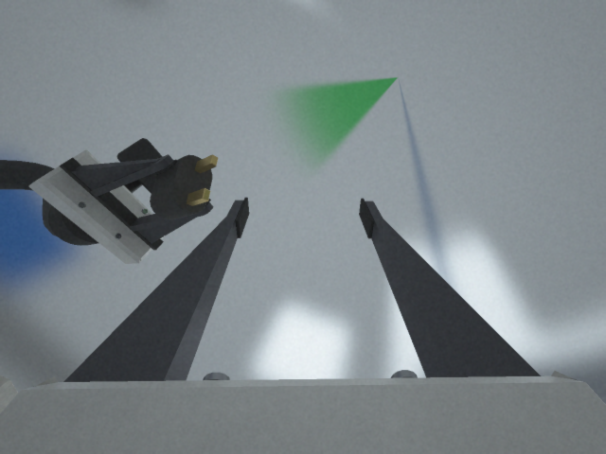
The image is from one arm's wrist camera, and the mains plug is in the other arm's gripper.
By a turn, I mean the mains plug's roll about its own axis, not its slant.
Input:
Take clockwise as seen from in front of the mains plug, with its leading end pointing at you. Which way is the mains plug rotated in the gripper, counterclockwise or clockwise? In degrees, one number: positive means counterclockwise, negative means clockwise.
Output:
27

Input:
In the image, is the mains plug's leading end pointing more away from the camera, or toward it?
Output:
toward

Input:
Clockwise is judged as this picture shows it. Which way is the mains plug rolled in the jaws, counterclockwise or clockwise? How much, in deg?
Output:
27 deg counterclockwise
